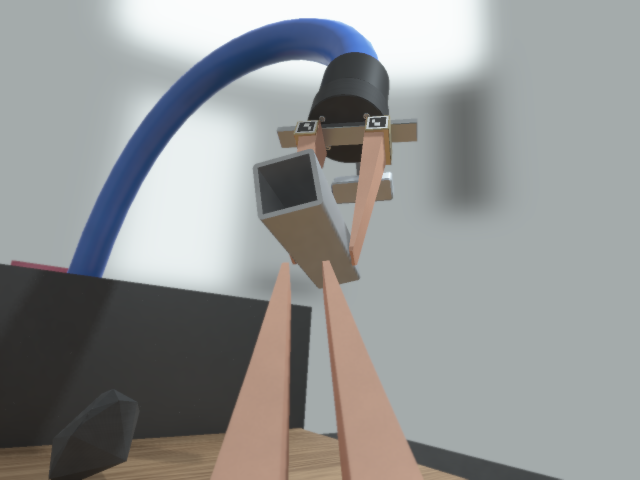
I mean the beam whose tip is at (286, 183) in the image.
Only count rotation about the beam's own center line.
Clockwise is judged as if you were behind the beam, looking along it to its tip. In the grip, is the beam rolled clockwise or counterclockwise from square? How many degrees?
15 degrees clockwise
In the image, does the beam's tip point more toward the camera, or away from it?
toward
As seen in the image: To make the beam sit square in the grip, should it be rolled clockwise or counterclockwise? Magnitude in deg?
15 degrees clockwise
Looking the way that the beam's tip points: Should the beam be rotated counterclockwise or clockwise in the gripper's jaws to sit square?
counterclockwise
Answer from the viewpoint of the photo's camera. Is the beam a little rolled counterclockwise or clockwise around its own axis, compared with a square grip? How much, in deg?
15 degrees counterclockwise
